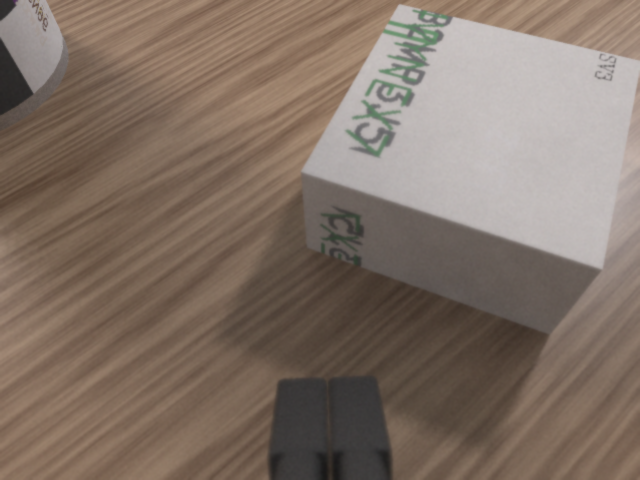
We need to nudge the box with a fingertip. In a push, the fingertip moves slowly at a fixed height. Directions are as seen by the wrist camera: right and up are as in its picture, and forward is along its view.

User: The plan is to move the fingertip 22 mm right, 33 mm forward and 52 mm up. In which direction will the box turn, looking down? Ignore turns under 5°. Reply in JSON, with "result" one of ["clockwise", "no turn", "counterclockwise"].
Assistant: {"result": "clockwise"}

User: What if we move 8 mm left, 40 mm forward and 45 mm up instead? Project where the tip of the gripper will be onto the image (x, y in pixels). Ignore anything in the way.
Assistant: (298, 197)
